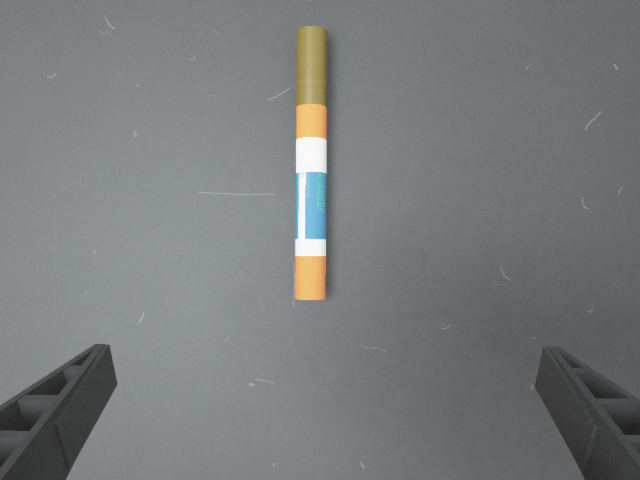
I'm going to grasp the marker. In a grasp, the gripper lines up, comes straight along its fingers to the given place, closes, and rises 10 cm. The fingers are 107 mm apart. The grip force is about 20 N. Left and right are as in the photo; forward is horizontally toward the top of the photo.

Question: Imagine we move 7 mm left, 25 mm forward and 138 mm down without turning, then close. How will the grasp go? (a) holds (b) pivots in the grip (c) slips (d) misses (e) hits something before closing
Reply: a

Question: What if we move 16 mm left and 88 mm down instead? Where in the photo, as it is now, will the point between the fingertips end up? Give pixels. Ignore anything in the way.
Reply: (287, 316)

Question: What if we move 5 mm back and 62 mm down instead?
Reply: (324, 340)

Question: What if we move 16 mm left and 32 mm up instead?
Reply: (242, 405)

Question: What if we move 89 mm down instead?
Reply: (325, 316)

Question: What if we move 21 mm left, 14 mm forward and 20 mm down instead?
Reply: (254, 300)

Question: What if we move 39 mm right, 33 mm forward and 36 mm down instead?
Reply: (447, 236)

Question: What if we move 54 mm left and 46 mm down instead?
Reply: (168, 333)

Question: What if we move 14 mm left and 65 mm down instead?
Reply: (289, 325)
